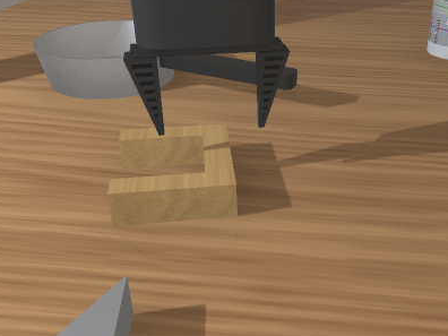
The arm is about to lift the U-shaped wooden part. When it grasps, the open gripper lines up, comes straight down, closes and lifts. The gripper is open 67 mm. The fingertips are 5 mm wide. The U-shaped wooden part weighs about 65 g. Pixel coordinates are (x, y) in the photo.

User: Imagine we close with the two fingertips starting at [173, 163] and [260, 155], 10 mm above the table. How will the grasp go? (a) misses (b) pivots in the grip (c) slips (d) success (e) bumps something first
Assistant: d
